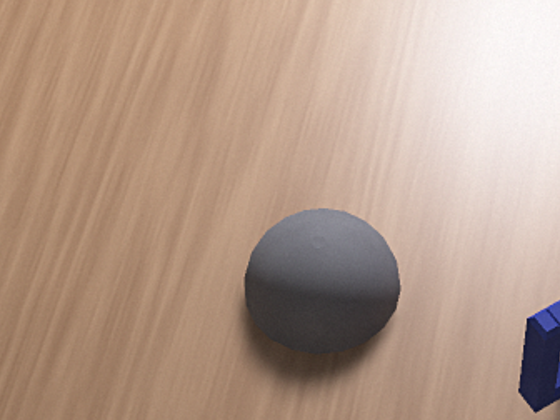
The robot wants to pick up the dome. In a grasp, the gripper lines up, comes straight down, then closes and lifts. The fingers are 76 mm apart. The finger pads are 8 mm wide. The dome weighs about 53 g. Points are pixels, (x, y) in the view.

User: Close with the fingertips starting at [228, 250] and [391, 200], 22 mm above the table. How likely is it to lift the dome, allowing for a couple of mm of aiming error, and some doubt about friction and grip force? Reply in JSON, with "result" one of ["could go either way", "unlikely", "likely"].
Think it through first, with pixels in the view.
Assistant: Way in: clear.
The fingers overlap it by 10 mm from their tips.
They meet a corner or a slope.
That's too steep for friction to hold.
Answer: {"result": "unlikely"}
